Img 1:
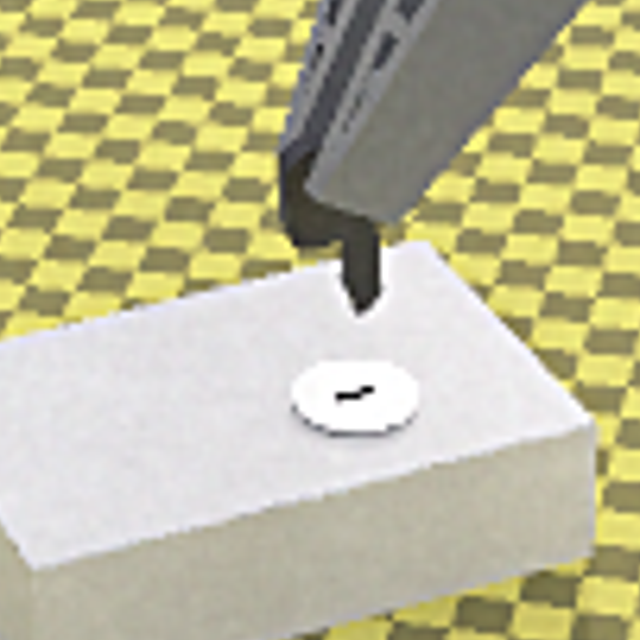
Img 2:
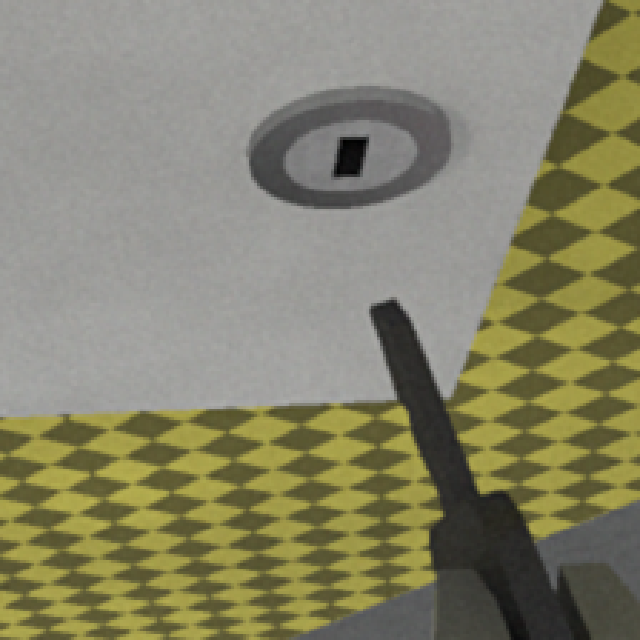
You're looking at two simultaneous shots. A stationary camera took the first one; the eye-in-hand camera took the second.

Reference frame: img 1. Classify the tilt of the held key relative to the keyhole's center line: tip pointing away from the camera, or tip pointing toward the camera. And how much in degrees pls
away, 19°

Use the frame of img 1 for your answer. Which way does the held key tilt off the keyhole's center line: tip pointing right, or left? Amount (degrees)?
right, 3°

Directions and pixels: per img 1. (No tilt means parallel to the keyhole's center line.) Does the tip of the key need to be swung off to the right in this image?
No.

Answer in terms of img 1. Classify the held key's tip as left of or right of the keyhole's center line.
right

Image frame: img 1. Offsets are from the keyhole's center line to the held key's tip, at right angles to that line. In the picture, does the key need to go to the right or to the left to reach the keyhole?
It needs to go to the left.

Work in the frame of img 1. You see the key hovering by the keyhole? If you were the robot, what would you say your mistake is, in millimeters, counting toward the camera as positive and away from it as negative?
+0.8 mm

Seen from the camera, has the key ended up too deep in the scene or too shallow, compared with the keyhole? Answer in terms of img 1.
Too shallow
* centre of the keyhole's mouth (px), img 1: (354, 394)
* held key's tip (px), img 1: (360, 309)
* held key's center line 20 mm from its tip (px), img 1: (354, 224)
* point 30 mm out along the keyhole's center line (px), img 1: (355, 228)
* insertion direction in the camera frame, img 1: [0.04, 0.90, 0.43]
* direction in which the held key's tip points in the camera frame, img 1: [0.12, 0.72, 0.69]
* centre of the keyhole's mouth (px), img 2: (350, 157)
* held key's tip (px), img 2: (381, 304)
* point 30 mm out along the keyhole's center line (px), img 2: (388, 449)
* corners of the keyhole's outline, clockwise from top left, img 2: (339, 137), (369, 135), (360, 176), (331, 177)
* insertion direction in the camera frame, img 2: [-0.05, -0.86, 0.50]
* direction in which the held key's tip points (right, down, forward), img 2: [-0.31, -0.90, 0.32]
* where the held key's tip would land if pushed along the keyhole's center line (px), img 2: (361, 154)
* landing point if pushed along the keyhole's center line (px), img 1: (359, 397)
